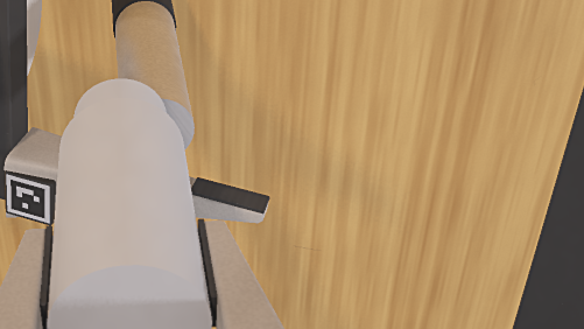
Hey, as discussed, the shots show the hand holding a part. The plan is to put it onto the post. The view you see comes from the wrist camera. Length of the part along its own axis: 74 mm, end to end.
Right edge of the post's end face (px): x=194, y=127
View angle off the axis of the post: 32°
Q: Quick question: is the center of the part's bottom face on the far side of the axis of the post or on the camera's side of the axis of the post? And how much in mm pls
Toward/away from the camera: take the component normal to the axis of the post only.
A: Camera's side, 7 mm
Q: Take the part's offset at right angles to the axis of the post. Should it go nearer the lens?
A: No
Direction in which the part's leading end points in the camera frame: [-0.03, -0.57, 0.82]
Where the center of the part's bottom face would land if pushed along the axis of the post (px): x=119, y=110
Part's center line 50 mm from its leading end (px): x=126, y=243
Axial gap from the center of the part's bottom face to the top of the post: 5 mm
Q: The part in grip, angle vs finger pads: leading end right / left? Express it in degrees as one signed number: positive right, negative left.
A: 0
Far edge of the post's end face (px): x=160, y=161
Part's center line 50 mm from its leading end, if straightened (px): x=127, y=245
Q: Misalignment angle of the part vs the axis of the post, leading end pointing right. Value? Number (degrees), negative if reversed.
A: 0
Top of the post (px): x=157, y=130
